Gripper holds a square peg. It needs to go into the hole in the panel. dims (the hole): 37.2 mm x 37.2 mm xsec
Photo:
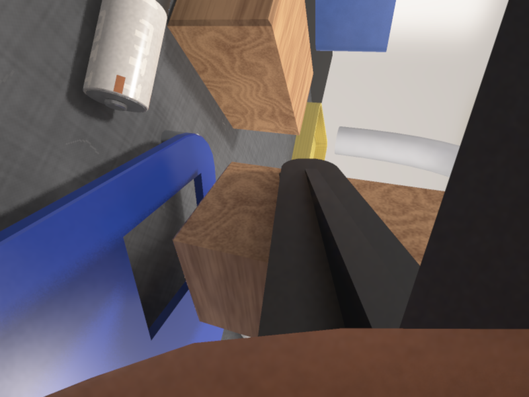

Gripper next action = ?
Roll the square peg 9.6 deg clockwise, as seen from its tail end. Shift the square peg 6 mm toward the bottom of the picture. Then slide it straight in.

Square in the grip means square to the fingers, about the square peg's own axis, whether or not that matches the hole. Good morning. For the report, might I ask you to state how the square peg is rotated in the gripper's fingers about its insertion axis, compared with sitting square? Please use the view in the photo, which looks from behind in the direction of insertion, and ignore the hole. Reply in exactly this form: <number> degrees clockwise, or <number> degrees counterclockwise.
9.6 degrees counterclockwise
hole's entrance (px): (177, 251)
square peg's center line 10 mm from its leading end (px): (243, 246)
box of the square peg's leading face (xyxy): [172, 166, 237, 314]
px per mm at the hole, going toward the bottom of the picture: 3.3
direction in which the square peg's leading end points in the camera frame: [-0.94, -0.16, 0.29]
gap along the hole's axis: 10 mm
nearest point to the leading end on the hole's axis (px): (207, 258)
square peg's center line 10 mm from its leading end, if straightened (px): (243, 246)
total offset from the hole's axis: 6 mm
